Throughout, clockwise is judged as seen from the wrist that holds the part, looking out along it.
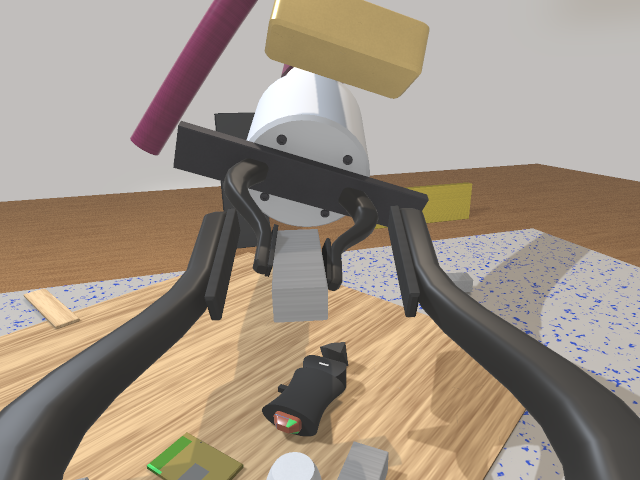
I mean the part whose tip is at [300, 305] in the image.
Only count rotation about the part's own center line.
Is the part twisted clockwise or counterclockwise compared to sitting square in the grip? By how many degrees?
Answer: 18° clockwise
